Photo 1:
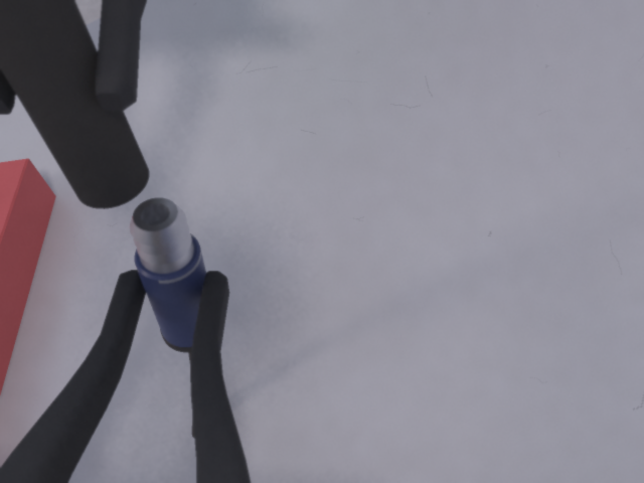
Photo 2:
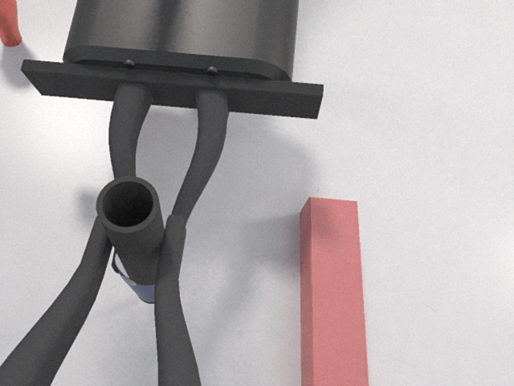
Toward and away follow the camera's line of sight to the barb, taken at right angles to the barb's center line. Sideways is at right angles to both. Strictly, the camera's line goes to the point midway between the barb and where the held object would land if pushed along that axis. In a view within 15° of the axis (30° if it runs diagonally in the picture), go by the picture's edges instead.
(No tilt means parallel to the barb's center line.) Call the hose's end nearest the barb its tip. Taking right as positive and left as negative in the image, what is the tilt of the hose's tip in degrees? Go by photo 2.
-5.5°

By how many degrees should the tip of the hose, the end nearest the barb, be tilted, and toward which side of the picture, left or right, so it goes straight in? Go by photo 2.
5.5° to the right

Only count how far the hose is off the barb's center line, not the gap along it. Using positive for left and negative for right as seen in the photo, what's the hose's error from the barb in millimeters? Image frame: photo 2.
-7.5 mm

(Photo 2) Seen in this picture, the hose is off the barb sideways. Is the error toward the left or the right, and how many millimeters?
Toward the right, 7.5 mm

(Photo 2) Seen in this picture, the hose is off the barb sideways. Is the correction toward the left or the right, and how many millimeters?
Toward the left, 7.5 mm

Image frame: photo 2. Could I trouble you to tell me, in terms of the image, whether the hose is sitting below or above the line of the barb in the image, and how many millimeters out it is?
Below, 4.6 mm

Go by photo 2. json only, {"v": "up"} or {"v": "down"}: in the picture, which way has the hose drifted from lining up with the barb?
{"v": "down"}

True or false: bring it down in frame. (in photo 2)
False
